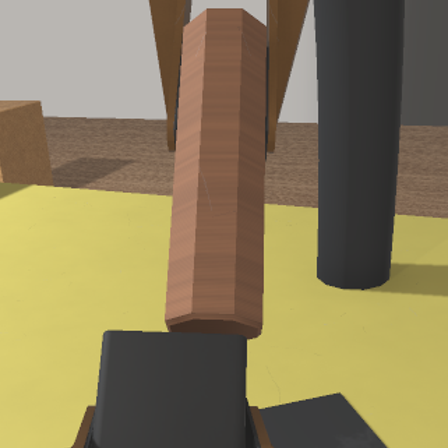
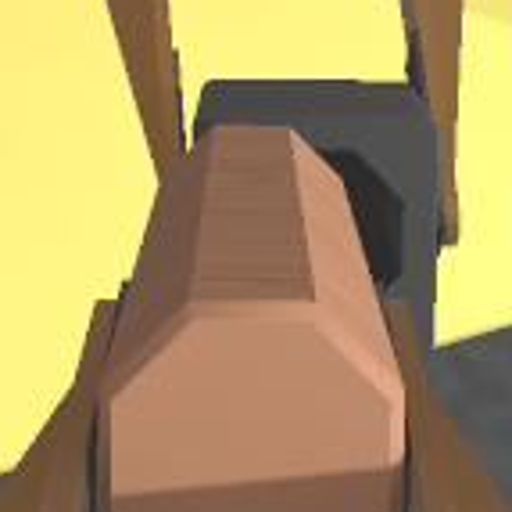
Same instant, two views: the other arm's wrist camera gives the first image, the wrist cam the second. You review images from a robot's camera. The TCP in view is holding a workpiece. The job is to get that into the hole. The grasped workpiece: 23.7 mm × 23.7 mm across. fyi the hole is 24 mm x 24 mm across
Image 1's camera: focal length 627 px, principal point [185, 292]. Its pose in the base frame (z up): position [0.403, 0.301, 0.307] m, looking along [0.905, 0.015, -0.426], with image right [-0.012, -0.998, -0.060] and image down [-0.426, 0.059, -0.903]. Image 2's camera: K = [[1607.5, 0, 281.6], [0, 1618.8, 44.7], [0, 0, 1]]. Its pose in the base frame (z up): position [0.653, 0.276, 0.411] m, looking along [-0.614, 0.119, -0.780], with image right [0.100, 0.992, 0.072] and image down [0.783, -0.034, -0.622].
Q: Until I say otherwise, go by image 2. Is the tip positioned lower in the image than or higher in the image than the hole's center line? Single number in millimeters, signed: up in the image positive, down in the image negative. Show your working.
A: Tip at [250, 213], hole at [314, 236]
Gap along the axis ≈ 3.9 mm
Pushed straight in, it lands at [250, 206]
Its miss has a component of 30.3 px up in the image
Scale that way ≈ 7.32 px/mm
Offset = 30.3 / 7.32 = 4.1 mm
=> 4.1
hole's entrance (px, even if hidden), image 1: [179, 349]
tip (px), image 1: [213, 331]
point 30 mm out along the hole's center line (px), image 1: [186, 241]
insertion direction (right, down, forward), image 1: [-0.06, 0.94, -0.33]
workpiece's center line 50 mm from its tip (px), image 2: [250, 315]
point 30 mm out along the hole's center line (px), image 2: [323, 295]
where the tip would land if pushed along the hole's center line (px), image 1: [213, 347]
